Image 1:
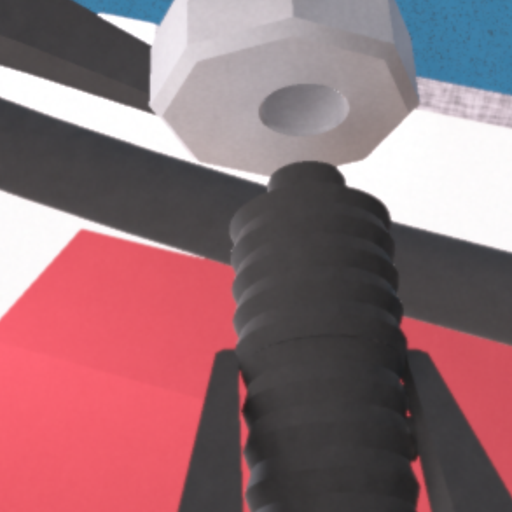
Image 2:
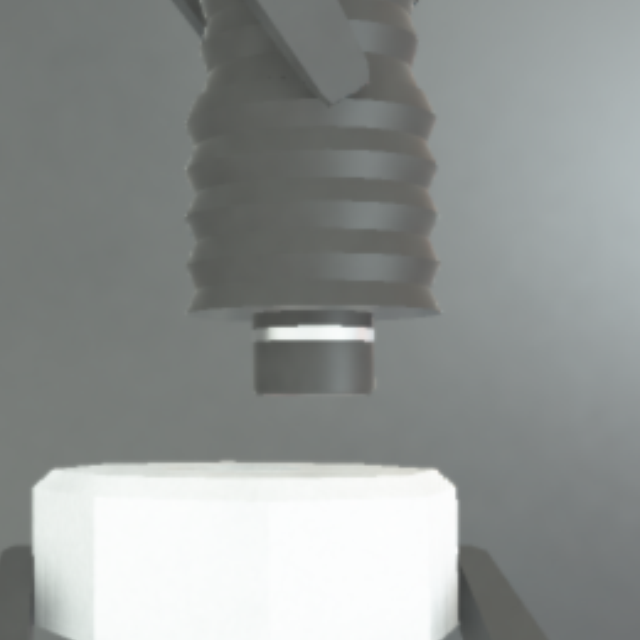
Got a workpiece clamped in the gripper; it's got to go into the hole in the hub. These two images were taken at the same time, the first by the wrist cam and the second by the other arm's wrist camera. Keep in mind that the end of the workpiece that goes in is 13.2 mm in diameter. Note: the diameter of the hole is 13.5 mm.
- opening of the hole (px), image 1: (303,110)
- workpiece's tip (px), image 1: (306,181)
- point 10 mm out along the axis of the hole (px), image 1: (307,162)
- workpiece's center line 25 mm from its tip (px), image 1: (317,321)
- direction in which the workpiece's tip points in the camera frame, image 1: [-0.02, -0.82, 0.57]
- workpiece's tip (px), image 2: (313,394)
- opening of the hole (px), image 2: (231,468)
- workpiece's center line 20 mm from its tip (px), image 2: (310,212)
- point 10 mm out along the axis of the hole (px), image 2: (230,375)
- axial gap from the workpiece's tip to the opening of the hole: 8 mm
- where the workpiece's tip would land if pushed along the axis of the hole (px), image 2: (314,468)
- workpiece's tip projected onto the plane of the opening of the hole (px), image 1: (303,141)

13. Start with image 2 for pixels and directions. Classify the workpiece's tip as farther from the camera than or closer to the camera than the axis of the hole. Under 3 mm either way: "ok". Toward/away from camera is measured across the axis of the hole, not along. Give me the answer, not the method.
ok

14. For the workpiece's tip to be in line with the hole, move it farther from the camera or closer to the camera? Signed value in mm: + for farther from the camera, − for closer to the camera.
-2

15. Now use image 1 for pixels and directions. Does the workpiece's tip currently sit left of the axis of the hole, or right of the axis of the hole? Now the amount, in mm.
0 mm
